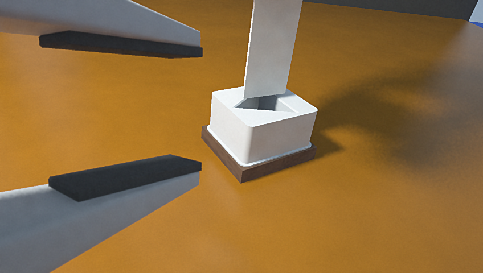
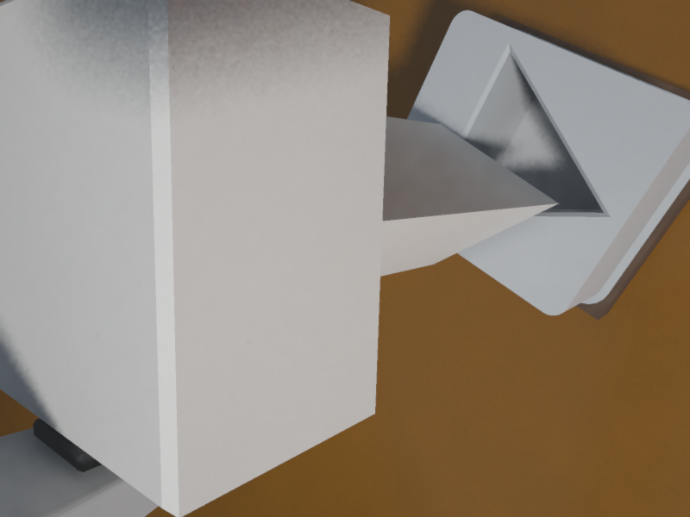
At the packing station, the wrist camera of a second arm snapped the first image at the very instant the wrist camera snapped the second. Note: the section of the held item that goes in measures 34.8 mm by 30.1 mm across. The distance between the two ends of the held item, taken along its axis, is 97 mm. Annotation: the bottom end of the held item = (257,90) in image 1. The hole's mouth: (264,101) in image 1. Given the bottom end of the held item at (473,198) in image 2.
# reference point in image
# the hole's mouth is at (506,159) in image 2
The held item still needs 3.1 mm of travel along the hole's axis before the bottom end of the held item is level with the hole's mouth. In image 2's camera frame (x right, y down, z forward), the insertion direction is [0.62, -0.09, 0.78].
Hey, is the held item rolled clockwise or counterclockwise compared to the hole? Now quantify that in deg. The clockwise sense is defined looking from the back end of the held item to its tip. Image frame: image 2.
counterclockwise, 26°
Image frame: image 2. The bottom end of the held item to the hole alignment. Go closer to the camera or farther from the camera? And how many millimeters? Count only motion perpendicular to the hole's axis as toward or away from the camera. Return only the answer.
closer, 6.1 mm
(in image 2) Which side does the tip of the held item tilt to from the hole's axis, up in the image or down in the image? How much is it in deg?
up, 1°
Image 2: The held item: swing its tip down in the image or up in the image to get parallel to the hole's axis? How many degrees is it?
down, 1°
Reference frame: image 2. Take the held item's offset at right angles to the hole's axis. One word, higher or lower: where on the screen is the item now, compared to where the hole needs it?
lower
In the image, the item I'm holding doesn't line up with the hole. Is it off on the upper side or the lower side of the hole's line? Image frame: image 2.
lower
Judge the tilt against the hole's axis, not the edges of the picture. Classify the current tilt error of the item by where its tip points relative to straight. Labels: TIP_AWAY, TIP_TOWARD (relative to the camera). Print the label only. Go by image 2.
TIP_TOWARD
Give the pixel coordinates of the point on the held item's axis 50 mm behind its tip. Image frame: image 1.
(267,19)
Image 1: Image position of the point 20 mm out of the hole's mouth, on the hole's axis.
(268,74)
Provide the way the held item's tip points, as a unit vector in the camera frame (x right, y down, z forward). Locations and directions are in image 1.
[-0.10, 0.86, 0.51]
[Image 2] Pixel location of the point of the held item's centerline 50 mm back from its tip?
(335,206)
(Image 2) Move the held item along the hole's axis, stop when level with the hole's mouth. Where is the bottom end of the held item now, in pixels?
(479,197)
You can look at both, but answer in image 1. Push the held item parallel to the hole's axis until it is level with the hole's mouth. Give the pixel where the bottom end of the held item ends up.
(257,94)
